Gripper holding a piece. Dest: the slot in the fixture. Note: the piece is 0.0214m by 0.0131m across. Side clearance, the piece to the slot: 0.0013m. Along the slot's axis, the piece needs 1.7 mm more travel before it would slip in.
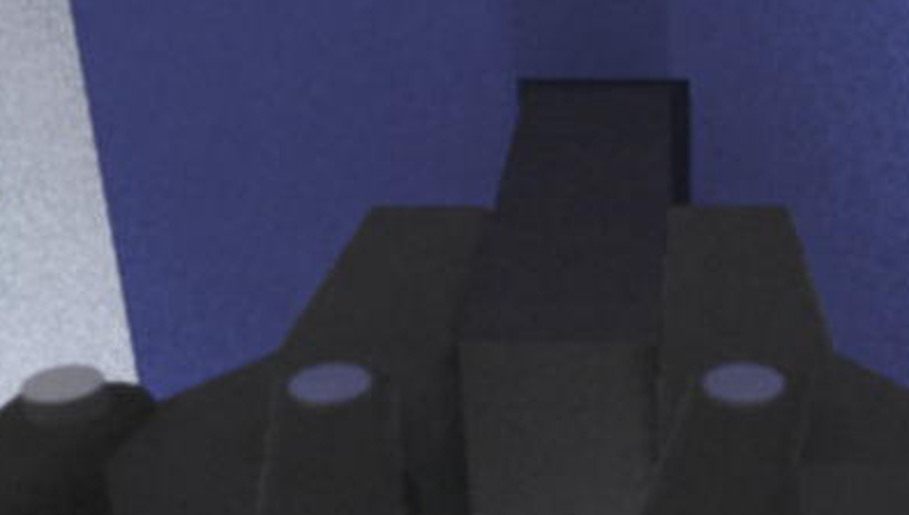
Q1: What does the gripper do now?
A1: Move the piece 1.0 mm away from the camera. Then slide it straight in.
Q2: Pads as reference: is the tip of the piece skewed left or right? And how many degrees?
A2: 0°
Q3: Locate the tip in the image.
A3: [601, 198]
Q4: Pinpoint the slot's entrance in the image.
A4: [607, 202]
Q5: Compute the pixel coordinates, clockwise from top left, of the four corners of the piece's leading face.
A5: [524, 88], [670, 87], [672, 302], [536, 302]
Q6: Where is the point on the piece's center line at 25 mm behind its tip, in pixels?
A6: [586, 317]
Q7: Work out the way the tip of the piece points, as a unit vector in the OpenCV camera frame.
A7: [-0.01, -0.48, 0.87]
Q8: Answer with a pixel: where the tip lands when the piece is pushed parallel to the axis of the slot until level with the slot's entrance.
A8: [602, 192]
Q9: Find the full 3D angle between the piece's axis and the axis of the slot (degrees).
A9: 0
